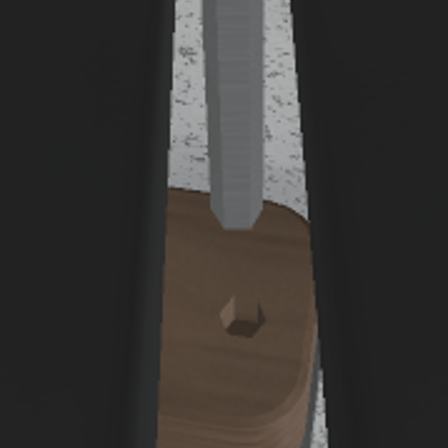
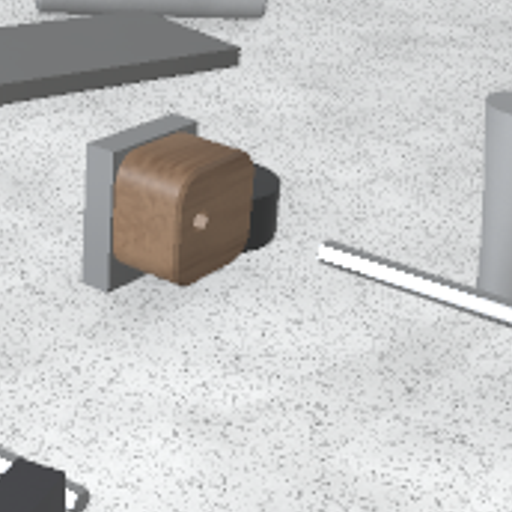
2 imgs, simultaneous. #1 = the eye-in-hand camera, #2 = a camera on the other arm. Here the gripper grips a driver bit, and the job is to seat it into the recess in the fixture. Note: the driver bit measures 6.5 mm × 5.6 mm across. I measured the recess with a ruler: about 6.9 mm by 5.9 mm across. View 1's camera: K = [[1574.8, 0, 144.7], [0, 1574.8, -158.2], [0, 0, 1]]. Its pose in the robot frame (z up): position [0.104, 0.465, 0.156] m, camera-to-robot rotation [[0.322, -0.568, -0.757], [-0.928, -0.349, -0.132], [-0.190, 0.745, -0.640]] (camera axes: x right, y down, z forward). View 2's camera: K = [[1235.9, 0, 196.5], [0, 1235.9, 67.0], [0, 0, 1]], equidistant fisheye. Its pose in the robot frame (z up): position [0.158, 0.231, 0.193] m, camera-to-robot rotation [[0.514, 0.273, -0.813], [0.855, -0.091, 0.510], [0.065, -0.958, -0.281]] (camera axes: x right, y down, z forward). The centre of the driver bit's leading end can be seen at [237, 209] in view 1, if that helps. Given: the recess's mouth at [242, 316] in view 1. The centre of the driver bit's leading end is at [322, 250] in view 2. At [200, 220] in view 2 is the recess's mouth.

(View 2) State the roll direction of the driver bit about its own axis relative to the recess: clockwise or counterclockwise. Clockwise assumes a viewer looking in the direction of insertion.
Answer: Counterclockwise

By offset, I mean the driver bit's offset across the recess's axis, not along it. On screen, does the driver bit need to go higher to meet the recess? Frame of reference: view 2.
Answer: No

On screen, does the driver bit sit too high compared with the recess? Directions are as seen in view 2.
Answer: Yes

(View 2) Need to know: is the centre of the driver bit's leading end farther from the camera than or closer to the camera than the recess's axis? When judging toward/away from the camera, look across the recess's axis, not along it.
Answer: Closer

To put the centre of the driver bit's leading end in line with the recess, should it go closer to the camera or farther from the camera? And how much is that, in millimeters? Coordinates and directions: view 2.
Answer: Farther, 2 mm
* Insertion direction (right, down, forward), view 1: [0.05, 0.66, 0.75]
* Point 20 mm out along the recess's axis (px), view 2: [261, 242]
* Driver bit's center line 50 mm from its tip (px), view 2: [500, 310]
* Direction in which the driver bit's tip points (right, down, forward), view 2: [-0.80, -0.22, 0.56]
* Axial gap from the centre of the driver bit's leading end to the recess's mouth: 39 mm
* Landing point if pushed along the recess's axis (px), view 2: [201, 208]
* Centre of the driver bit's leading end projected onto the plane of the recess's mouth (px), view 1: [239, 340]

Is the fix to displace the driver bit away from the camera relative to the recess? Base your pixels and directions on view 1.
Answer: Yes
